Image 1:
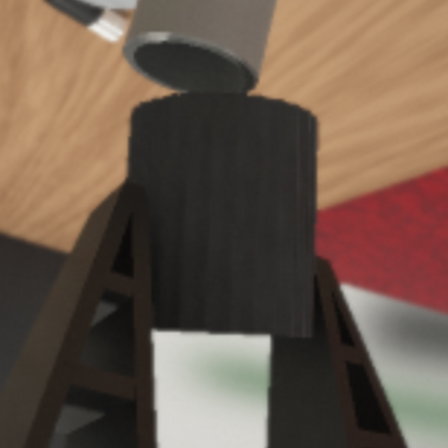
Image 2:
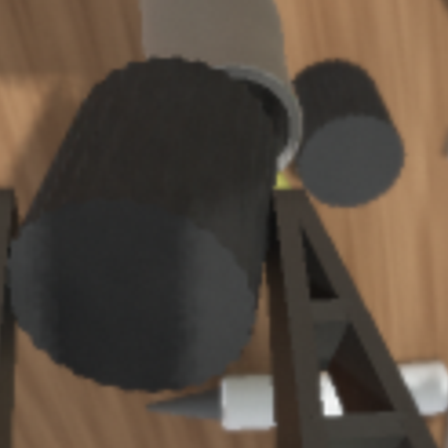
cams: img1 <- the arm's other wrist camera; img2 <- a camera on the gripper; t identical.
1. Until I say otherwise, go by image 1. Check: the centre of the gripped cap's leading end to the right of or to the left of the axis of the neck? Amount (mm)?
6.8 mm right
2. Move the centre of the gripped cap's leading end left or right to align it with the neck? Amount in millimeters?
6.8 mm left
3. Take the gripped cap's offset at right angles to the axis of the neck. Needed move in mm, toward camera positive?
3.7 mm
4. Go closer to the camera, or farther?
Closer.
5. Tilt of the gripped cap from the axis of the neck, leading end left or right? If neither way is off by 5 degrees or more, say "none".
left
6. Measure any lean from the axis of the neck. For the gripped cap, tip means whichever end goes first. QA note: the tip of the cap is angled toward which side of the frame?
Left
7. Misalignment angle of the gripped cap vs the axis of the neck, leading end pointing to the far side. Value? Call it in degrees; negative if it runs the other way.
-4
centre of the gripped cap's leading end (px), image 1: [224, 119]
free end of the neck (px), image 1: [189, 69]
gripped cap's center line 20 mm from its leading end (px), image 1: [218, 255]
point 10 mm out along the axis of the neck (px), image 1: [172, 132]
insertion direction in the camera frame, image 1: [0.23, -0.93, 0.29]
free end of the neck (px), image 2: [230, 131]
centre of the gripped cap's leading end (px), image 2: [175, 149]
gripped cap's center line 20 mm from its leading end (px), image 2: [146, 241]
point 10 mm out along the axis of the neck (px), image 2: [237, 171]
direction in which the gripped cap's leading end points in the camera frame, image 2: [0.20, -0.50, 0.84]
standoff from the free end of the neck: 4.8 mm
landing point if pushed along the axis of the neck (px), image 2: [173, 131]
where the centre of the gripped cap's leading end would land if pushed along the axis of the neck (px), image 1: [231, 90]
